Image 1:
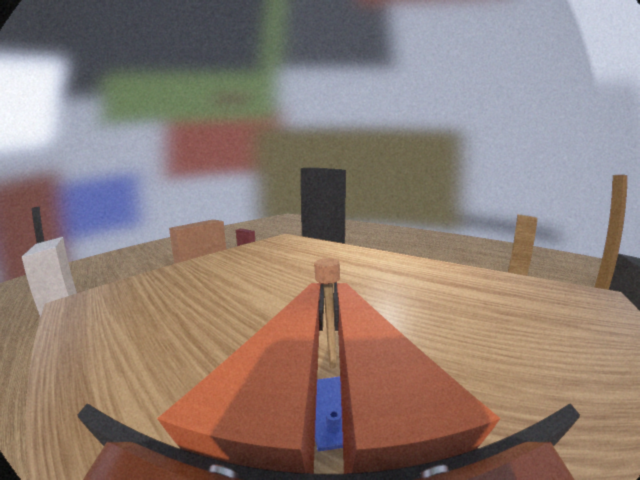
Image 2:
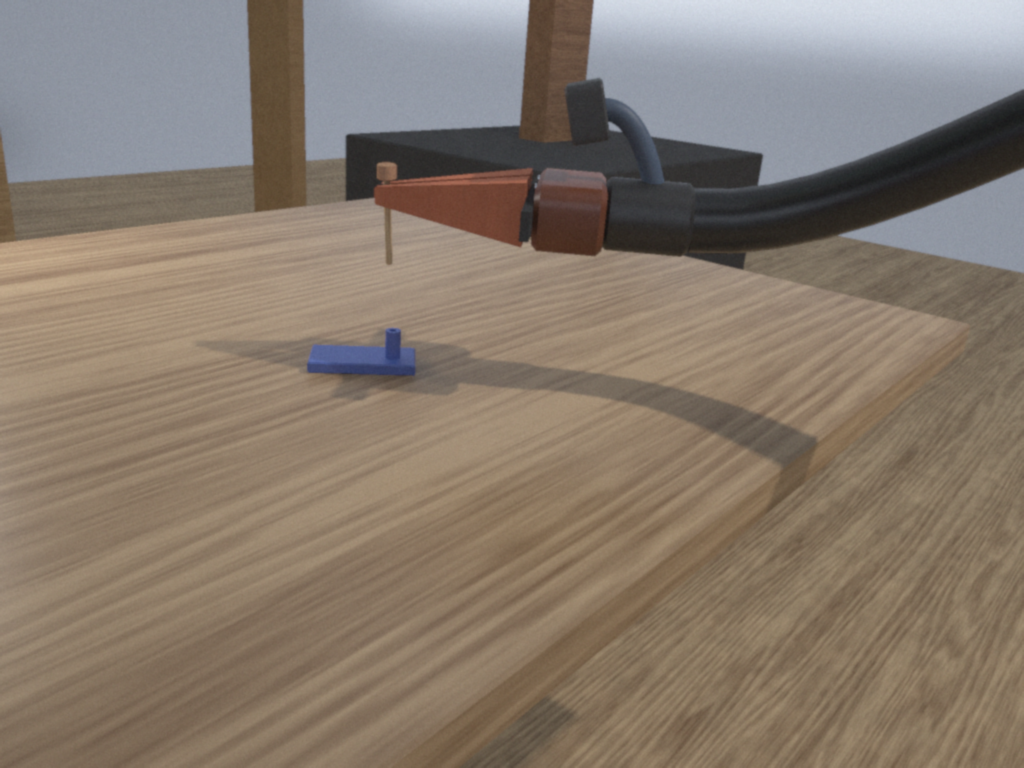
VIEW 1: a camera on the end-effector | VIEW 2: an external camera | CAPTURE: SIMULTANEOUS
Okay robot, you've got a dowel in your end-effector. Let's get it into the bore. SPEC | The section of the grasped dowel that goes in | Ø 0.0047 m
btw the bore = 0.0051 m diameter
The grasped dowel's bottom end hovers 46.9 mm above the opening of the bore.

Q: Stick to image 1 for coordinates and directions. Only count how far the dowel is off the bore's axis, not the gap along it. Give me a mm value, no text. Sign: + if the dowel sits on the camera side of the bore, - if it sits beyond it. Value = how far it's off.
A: -3.6
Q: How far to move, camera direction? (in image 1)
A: 3.6 mm toward the camera.
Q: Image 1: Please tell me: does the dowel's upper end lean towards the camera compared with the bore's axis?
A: no
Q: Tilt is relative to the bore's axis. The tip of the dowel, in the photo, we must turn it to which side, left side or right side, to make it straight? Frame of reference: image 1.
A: left
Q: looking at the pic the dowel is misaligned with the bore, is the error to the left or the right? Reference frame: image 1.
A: to the left
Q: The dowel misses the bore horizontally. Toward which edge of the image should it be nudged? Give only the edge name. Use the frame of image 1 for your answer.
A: right
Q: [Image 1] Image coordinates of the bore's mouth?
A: x=333, y=414
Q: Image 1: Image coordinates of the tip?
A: x=332, y=366
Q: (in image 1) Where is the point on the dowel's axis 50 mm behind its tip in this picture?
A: x=328, y=292
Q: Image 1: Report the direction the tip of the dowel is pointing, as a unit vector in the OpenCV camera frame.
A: [0.05, 0.98, 0.21]
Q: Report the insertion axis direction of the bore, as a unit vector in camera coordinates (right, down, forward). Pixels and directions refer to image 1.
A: [0.00, 0.97, 0.25]
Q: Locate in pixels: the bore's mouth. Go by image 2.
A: x=393, y=330
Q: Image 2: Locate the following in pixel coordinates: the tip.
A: x=389, y=264
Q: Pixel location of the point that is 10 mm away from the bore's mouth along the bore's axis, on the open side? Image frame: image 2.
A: x=393, y=316
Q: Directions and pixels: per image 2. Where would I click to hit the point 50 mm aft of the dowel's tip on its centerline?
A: x=387, y=189
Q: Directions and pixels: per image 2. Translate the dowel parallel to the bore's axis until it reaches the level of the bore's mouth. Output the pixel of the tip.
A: x=387, y=330
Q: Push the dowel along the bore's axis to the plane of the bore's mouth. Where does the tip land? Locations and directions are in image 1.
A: x=332, y=410
